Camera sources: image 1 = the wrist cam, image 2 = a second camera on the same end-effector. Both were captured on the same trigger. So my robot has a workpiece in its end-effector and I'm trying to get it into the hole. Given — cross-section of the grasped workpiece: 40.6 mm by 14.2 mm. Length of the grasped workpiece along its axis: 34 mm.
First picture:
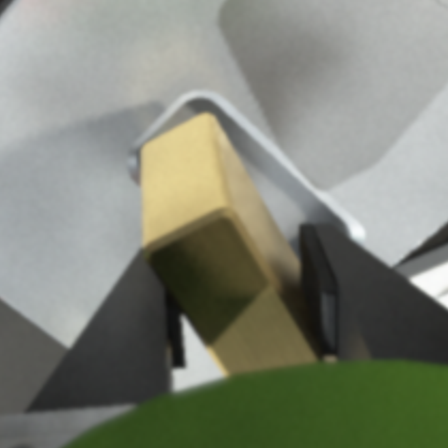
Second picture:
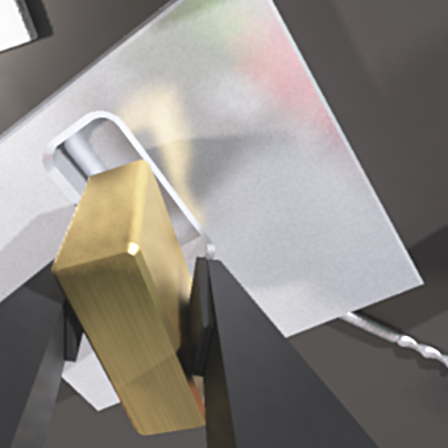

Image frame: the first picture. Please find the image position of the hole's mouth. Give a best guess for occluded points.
[248, 203]

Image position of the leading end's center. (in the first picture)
[227, 217]

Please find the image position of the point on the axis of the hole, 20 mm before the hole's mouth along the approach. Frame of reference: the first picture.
[266, 255]

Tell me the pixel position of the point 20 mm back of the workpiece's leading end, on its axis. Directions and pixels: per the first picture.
[240, 279]

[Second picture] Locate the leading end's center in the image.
[147, 244]

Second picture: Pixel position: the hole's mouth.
[131, 208]

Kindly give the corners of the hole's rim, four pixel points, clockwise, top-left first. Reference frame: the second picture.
[42, 157], [105, 111], [214, 256], [153, 287]

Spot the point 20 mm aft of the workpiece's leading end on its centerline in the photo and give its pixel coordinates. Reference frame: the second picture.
[142, 299]

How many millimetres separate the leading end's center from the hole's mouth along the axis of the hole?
10.5 mm

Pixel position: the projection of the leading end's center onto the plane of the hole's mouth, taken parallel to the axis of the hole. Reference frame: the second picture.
[151, 221]

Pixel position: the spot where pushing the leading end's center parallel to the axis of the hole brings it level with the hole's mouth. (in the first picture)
[220, 192]

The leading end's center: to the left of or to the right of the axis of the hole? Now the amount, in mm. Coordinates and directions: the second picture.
5.4 mm right

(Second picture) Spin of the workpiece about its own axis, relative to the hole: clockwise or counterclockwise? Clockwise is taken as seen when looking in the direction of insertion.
clockwise

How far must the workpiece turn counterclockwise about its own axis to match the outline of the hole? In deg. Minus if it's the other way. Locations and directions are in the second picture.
16

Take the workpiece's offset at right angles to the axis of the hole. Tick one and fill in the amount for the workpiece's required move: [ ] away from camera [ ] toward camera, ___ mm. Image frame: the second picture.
Toward camera, 2.5 mm

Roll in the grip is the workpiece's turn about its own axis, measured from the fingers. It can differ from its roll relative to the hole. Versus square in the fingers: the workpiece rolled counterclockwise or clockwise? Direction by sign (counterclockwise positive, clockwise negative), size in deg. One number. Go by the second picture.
24

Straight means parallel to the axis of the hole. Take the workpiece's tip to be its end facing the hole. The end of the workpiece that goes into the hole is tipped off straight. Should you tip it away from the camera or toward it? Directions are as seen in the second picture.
toward

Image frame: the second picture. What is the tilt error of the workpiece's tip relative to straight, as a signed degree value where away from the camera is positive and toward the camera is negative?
+2°

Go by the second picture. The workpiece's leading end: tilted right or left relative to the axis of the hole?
left

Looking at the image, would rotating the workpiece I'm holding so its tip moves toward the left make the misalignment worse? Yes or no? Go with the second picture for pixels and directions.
Yes

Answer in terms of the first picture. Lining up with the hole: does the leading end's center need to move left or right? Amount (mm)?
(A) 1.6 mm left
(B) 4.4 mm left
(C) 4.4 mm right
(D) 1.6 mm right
C
